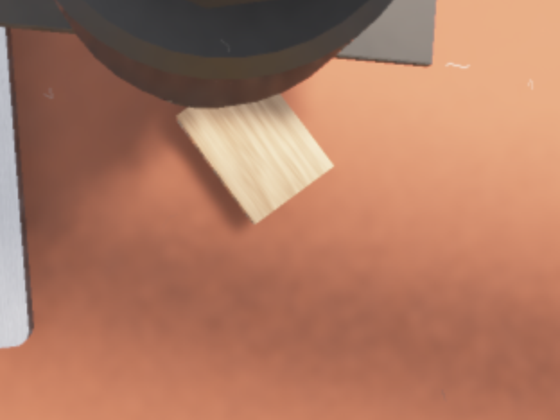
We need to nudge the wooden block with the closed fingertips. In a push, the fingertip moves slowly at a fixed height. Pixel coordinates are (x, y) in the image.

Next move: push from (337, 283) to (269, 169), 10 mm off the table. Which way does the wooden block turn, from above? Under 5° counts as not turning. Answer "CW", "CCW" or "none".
none
